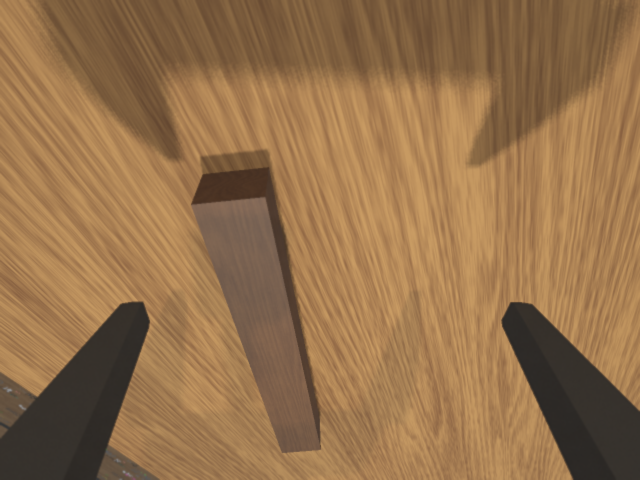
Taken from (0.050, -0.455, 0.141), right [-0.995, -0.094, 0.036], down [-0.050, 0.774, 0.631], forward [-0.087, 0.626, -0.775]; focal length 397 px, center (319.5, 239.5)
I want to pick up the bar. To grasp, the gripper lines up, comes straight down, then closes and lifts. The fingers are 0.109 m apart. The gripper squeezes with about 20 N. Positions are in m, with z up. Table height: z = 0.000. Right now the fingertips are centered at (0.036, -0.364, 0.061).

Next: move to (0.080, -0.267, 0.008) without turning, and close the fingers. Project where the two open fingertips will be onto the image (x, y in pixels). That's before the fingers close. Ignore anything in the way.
(123, 350) and (324, 349)

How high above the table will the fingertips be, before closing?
0.008 m

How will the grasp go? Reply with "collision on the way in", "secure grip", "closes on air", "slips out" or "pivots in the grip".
secure grip
